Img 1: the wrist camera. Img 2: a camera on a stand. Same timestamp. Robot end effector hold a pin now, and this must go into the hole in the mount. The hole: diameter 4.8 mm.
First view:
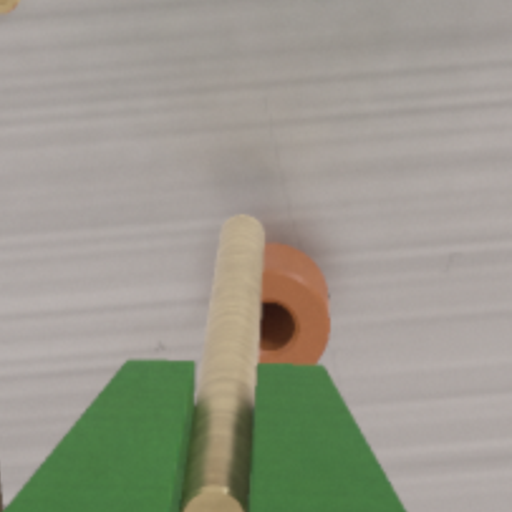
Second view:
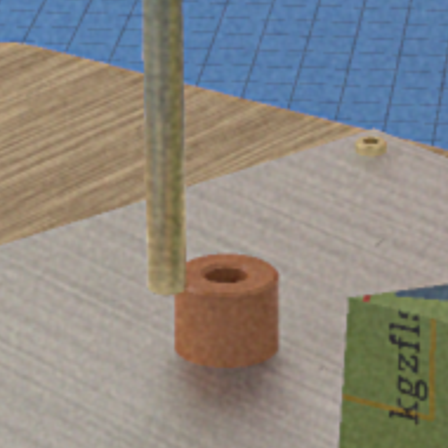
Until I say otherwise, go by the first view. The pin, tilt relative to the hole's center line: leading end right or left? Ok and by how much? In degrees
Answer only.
0°
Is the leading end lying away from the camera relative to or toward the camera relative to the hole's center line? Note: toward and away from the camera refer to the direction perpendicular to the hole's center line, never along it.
Toward
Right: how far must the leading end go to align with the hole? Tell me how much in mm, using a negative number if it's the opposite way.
3.1
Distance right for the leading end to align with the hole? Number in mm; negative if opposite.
3.1
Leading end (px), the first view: [242, 235]
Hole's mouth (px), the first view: [269, 328]
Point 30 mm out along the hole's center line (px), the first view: [264, 456]
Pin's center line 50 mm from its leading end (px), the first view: [220, 453]
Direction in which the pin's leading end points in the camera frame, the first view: [0.00, -0.14, 0.99]
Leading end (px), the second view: [167, 288]
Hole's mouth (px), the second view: [226, 272]
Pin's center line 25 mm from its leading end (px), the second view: [163, 65]
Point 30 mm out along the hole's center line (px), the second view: [224, 8]
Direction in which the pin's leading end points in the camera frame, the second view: [-0.01, 0.91, 0.40]
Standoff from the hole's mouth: 1.4 mm
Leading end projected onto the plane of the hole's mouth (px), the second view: [167, 300]
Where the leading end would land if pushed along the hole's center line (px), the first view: [242, 231]
